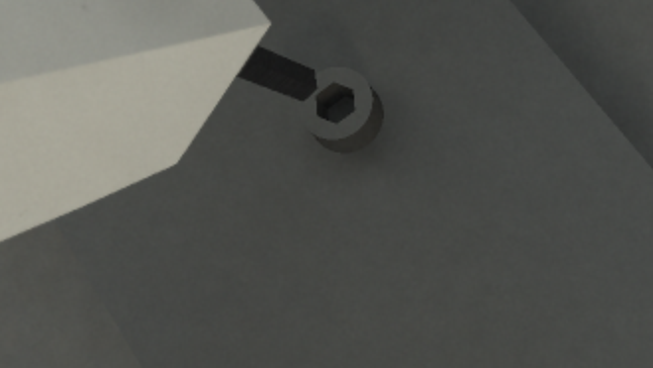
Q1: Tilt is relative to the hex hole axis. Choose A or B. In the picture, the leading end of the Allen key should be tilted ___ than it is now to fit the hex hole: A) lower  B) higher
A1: A
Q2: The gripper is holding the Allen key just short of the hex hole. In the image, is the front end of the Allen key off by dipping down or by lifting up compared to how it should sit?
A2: up
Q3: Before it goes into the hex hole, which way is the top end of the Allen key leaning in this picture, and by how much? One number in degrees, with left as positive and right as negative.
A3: 9°
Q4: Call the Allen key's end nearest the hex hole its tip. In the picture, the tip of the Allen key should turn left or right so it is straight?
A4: left
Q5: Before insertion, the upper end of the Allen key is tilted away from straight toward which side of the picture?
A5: Left
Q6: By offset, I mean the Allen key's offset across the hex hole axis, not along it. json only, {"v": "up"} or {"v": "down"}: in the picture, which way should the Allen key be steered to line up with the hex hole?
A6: {"v": "up"}
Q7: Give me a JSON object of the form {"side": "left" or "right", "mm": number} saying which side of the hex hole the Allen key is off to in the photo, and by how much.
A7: {"side": "left", "mm": 1.0}
